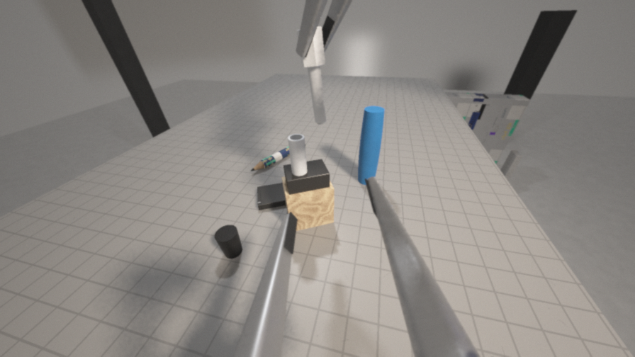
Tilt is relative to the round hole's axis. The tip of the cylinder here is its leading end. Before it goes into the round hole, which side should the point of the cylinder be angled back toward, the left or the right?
It should be angled back toward the left.

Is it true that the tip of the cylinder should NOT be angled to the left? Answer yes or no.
no

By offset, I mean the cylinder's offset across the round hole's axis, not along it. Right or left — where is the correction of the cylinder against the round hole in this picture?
Left

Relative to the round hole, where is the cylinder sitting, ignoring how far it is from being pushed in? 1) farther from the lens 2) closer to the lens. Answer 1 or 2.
2

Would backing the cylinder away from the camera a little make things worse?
No

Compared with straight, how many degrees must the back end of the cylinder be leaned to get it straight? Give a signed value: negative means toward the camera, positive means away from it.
-4°

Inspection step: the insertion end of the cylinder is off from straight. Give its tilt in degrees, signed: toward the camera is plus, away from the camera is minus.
4°

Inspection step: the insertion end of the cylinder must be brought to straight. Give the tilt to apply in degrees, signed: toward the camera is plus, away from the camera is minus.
-4°
